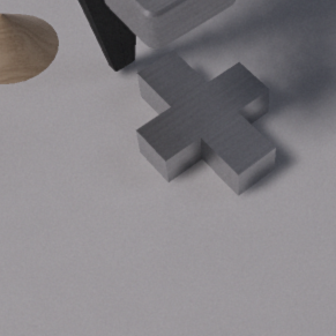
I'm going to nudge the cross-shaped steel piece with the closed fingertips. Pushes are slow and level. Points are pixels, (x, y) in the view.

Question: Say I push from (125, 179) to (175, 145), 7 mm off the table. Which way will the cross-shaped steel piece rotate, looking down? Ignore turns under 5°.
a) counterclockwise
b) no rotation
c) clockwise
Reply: b
